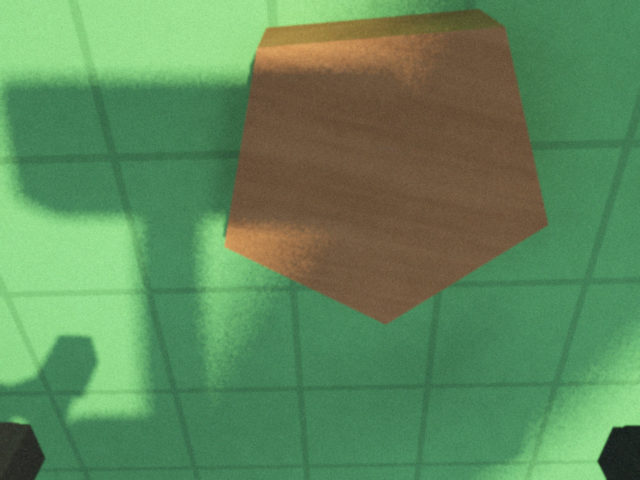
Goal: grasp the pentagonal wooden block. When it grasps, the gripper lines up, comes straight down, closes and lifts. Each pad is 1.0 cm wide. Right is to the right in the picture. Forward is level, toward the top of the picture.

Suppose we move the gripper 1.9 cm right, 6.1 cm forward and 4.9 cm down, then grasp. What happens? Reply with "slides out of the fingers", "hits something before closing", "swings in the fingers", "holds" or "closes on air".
holds

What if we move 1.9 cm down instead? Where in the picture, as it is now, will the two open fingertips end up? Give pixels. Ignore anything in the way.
(78, 365) and (564, 367)

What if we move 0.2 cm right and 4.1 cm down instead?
(119, 303) and (540, 305)
